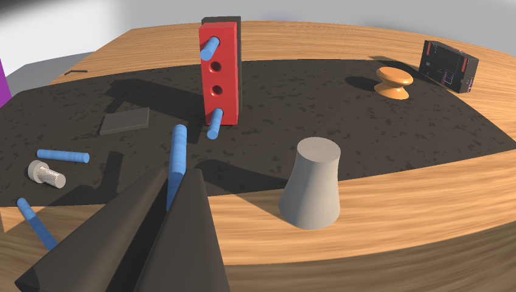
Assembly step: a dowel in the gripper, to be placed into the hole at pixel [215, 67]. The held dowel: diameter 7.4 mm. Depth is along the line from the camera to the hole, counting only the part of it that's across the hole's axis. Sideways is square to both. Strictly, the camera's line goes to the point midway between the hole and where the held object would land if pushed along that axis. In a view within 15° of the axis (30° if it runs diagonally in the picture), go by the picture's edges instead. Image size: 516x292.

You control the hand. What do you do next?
Swing the dowel's back end 11 degrees left, pivoting on its leading end. Move the dowel 4.1 mm right and 14.0 mm toward the camera. Then push it straight in.
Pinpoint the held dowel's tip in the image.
[179, 130]
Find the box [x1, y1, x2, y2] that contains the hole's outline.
[209, 62, 220, 72]
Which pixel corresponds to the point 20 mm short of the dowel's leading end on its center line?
[178, 153]
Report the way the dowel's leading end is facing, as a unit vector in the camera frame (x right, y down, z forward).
[-0.18, -0.60, 0.78]
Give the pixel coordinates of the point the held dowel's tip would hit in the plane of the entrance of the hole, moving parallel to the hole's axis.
[202, 80]
